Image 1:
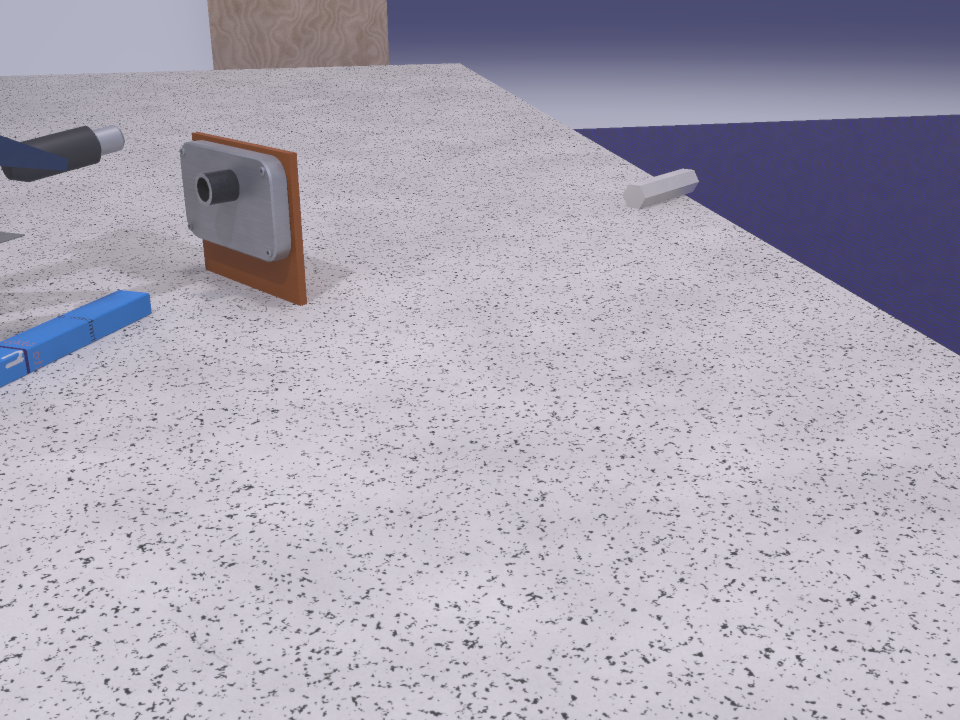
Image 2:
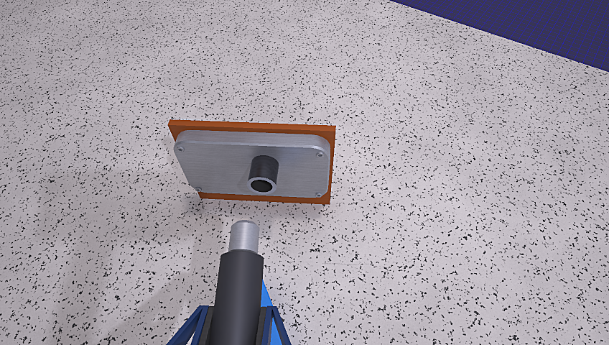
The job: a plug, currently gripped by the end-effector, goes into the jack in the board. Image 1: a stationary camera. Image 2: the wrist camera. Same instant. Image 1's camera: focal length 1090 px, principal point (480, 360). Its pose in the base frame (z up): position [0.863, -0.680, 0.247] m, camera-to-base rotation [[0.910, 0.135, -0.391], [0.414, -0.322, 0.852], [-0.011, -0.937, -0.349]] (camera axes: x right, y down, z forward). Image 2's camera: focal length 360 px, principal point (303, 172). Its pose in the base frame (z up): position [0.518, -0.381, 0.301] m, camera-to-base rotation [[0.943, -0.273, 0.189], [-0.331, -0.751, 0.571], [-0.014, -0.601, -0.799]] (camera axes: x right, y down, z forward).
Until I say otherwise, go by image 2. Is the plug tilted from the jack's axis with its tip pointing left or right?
Left
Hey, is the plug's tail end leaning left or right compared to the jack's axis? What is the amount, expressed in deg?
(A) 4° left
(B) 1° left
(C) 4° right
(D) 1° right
C
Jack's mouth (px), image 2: (261, 186)
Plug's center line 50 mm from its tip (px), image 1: (10, 165)
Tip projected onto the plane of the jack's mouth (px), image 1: (199, 127)
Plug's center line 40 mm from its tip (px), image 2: (235, 331)
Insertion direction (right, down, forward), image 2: [0.06, -0.80, 0.60]
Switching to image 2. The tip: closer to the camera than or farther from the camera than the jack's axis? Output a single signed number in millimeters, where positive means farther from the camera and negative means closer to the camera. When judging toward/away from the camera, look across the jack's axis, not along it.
-29.1
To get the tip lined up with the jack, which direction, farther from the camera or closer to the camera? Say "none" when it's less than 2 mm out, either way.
Farther
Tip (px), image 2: (245, 223)
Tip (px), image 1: (119, 136)
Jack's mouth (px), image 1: (203, 189)
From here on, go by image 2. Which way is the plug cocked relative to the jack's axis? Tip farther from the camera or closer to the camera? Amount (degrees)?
Closer, 6°
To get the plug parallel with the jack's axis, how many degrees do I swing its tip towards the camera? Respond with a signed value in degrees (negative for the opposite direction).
-6
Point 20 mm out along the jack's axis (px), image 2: (256, 218)
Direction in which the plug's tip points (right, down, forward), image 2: [0.01, -0.87, 0.50]
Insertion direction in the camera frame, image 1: [0.74, -0.24, 0.63]
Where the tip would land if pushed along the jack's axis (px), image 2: (259, 150)
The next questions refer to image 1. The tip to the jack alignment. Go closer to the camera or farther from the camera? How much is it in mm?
Farther, 7.5 mm
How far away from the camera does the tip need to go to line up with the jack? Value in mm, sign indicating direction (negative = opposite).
7.5
